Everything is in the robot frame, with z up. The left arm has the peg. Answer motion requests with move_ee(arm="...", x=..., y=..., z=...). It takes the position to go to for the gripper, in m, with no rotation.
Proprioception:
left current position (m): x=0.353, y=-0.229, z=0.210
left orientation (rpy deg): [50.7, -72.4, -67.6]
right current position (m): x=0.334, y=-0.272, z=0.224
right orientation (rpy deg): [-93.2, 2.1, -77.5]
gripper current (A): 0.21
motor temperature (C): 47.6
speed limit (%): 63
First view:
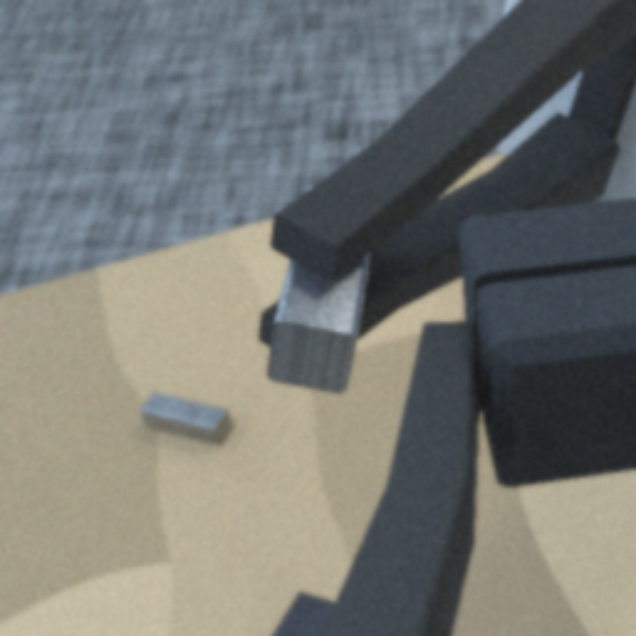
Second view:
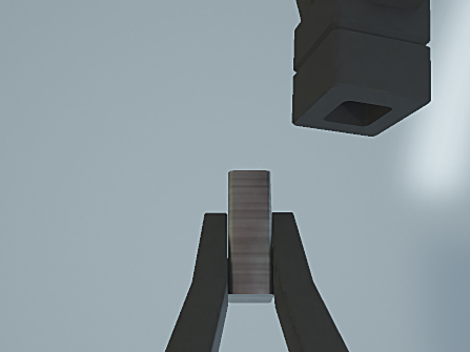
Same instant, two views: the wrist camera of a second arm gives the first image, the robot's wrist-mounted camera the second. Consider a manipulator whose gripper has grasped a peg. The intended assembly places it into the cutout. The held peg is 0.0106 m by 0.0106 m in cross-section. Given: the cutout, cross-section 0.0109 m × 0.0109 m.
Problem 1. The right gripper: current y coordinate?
-0.272 m
